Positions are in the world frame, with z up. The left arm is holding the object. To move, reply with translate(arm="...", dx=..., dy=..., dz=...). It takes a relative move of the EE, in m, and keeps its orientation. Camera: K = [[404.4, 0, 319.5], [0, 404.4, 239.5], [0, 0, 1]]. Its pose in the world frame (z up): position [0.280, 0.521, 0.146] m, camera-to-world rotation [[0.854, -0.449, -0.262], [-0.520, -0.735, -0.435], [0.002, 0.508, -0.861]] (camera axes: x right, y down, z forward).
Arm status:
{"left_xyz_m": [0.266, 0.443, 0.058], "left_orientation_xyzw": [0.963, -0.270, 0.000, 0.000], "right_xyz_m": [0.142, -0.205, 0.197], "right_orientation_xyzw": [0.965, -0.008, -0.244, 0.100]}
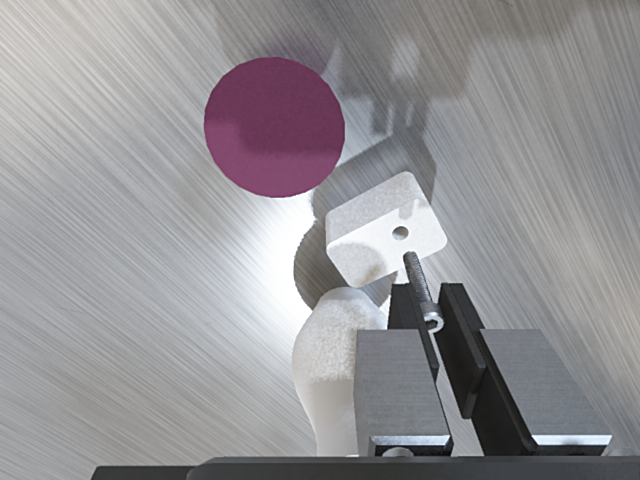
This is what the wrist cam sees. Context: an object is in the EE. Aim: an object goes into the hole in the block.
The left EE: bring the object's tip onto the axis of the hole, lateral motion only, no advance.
translate(arm="left", dx=0.000, dy=0.002, dz=0.000)
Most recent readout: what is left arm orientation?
[0.963, -0.270, 0.000, 0.000]
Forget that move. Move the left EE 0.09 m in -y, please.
translate(arm="left", dx=0.000, dy=-0.090, dz=0.000)
